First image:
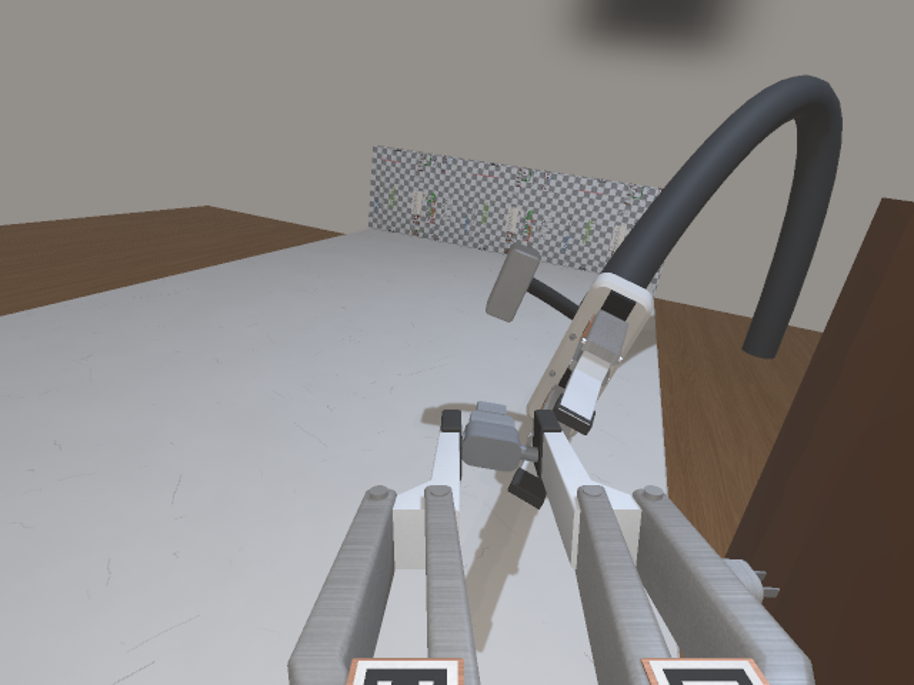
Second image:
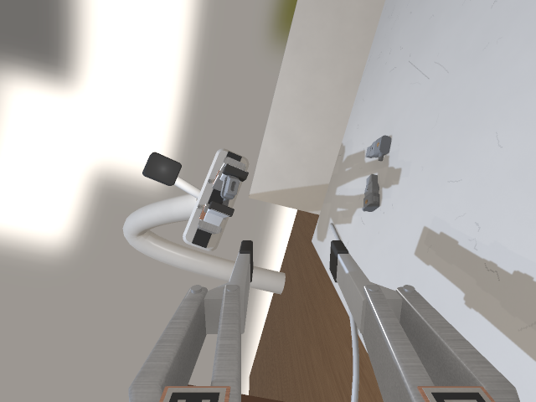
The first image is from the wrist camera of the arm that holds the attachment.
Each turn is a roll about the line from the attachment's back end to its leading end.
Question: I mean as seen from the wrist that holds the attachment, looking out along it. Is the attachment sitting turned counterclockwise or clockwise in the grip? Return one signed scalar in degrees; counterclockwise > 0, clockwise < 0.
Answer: -9
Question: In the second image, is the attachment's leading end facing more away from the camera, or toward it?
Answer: Toward
